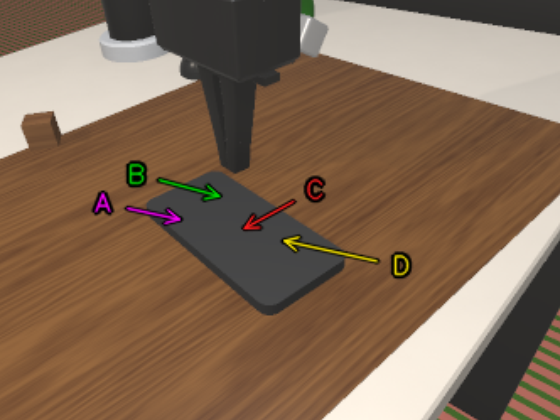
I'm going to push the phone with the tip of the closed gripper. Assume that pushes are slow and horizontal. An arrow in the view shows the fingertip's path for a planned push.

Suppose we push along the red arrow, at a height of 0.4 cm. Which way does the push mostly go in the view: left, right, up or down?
left

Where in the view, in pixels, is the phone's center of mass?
(238, 231)

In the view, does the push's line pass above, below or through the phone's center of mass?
Through it

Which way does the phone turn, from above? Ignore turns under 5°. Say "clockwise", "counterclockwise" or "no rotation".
no rotation
